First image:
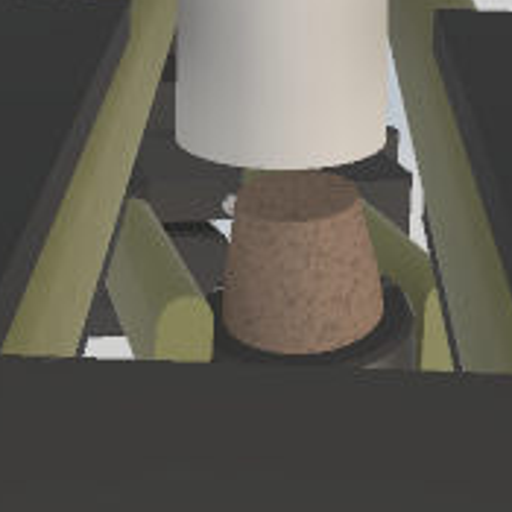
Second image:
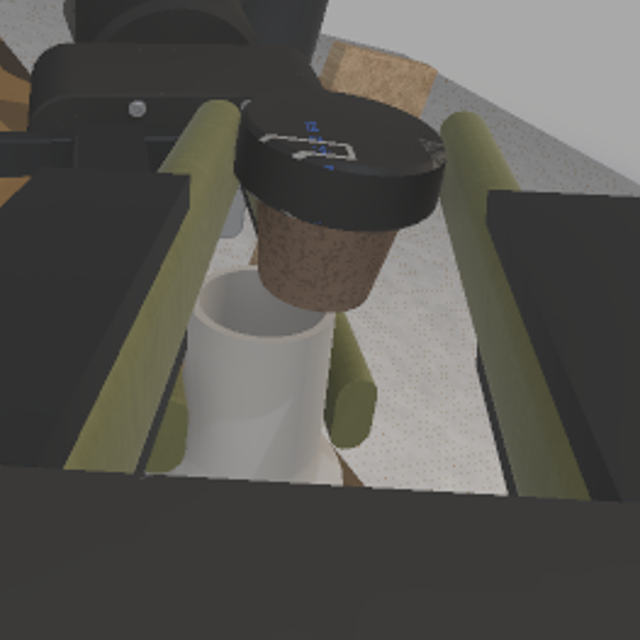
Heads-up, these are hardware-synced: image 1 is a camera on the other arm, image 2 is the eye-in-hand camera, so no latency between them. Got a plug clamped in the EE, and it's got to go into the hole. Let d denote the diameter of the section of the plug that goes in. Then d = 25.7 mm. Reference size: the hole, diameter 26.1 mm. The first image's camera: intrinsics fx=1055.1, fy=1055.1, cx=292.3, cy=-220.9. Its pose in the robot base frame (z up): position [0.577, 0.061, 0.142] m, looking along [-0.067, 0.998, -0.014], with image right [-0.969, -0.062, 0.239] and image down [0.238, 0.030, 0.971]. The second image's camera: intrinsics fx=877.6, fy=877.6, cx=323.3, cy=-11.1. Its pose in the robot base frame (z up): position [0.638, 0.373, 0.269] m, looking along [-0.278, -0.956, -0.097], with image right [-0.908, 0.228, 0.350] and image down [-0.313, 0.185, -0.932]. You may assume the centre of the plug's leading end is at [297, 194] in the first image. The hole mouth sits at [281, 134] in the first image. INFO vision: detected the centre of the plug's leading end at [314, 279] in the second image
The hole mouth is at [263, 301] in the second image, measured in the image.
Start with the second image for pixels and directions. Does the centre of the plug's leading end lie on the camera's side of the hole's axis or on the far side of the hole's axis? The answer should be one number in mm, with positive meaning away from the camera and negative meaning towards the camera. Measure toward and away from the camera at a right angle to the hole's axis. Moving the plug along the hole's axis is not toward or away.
-20.3
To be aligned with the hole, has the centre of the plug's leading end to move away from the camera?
Yes
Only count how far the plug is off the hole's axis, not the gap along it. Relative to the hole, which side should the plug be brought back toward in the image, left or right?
Left
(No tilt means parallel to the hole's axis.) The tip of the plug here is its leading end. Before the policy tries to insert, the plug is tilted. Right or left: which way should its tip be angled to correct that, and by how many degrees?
Right, 4.4 degrees
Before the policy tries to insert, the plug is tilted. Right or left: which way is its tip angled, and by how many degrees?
Left, 4.4 degrees
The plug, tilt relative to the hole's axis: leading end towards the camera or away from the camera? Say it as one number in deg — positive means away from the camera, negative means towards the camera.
2.0
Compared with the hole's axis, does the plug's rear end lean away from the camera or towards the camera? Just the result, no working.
Towards
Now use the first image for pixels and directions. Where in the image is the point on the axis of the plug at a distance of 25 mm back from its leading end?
[304, 346]
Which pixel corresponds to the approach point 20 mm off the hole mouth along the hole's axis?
[279, 276]
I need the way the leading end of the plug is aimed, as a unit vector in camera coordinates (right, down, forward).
[-0.05, -1.00, -0.03]
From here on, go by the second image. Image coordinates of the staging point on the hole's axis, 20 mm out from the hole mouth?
[273, 208]
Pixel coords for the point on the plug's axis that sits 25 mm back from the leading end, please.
[340, 149]
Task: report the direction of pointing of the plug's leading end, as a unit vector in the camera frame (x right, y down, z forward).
[-0.18, 0.96, 0.20]
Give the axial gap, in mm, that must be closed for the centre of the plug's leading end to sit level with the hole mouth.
16.4 mm
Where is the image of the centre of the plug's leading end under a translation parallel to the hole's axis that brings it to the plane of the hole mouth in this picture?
[304, 364]
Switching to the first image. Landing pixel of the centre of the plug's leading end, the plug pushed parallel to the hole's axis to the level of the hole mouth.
[298, 92]
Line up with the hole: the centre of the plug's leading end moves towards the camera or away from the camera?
Towards
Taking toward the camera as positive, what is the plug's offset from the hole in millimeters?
-22.1 mm
